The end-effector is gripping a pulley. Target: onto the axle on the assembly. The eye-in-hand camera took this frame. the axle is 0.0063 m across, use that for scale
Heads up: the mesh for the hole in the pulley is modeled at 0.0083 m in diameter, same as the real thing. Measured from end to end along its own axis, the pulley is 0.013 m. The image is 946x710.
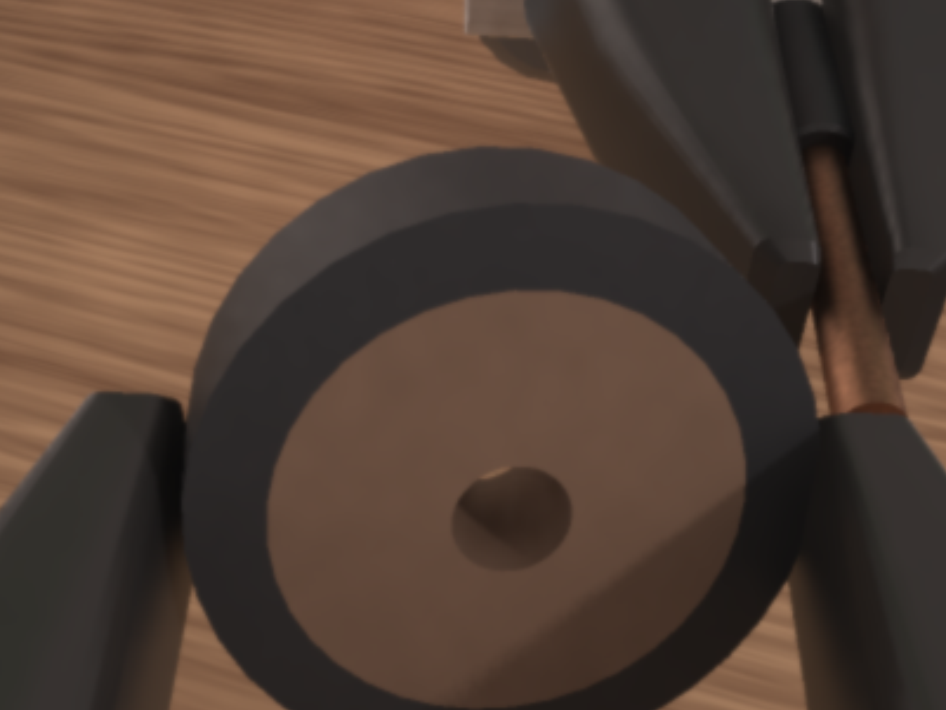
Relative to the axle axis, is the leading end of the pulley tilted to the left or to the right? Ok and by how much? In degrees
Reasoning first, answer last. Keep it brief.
Leading end at (480, 432)
10 mm back along its center line: (504, 498)
If it were straight, that would be at (470, 526)
The difference has a component of 38.2 px to the right
At about 14.14 px/mm, that's 38.2 / 14.14 = 2.7 mm
Its rear end leans asin(2.7 / 10) = 16° that way, so its leading end points to the left
So: left, 16°

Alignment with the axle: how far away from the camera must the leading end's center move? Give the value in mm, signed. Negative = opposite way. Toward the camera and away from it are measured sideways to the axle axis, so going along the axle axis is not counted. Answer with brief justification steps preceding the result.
Leading end at (480, 432), axle at (871, 430)
Gap along the axis ≈ 11.7 mm
Pushed straight on, it lands at (490, 337)
Its miss has a component of 122.1 px nearer to the camera
Scale that way ≈ 9.27 px/mm
Offset = 122.1 / 9.27 = 13.2 mm
So: 13.2

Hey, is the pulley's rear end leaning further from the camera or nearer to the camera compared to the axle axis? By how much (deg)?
nearer, 12°

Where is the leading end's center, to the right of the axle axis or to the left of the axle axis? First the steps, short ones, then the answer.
Leading end at (480, 432), axle at (871, 430)
Gap along the axis ≈ 11.7 mm
Pushed straight on, it lands at (490, 337)
Its miss has a component of 374.3 px to the left
Scale that way ≈ 12.11 px/mm
Offset = 374.3 / 12.11 = 30.9 mm
So: left

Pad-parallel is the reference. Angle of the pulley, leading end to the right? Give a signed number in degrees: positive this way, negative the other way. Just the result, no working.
-10
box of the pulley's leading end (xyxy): [187, 144, 755, 659]
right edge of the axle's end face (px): (909, 427)
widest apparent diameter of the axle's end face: 77 px
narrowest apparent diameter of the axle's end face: 54 px
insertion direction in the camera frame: [0.08, -0.72, 0.69]
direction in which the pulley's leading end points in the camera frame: [-0.16, -0.53, 0.83]
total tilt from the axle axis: 19°
